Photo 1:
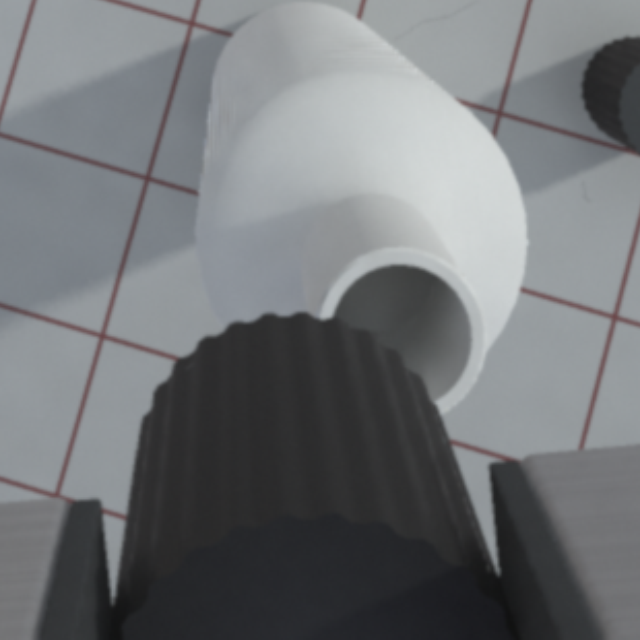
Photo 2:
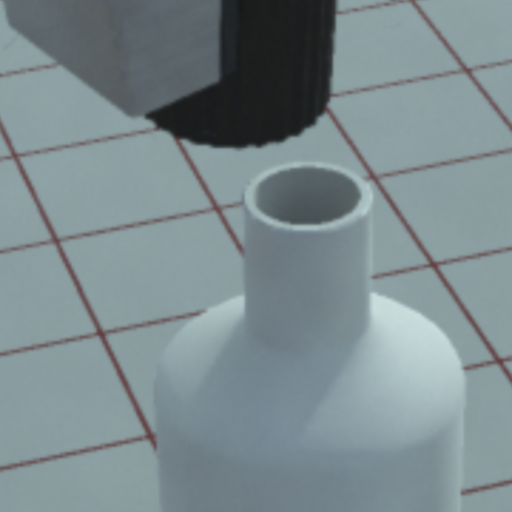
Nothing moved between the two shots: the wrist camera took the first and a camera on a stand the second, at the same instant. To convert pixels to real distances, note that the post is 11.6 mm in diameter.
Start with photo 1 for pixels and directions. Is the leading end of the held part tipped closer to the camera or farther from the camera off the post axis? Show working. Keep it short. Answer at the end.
If it were straight, the held part would be seen about 29° from end-on
It's seen about 34° from end-on
Its tail end leans 34 - 29 = 5° farther from the camera, so its leading end points closer to the camera
Final answer: closer
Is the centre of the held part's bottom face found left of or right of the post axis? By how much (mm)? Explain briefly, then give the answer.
Leading end at (292, 465), post at (400, 336)
Gap along the axis ≈ 13.9 mm
Pushed straight on, it lands at (279, 349)
Its miss has a component of 120.7 px left
Scale that way ≈ 14.95 px/mm
Offset = 120.7 / 14.95 = 8.1 mm
Final answer: left, 8.1 mm
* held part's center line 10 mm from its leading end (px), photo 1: (307, 619)
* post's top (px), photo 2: (306, 195)
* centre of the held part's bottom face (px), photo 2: (231, 90)
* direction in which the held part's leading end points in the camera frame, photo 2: [-0.02, 0.73, 0.69]
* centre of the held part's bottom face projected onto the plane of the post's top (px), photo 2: (236, 229)
